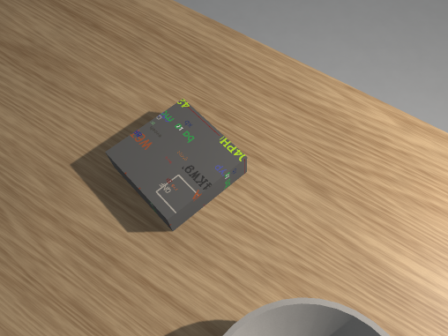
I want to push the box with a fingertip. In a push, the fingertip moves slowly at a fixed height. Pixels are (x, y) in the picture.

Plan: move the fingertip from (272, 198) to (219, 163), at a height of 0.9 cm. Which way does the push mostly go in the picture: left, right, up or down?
left

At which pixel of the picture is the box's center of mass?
(178, 162)

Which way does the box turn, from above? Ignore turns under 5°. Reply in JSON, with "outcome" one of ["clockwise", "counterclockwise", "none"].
{"outcome": "counterclockwise"}
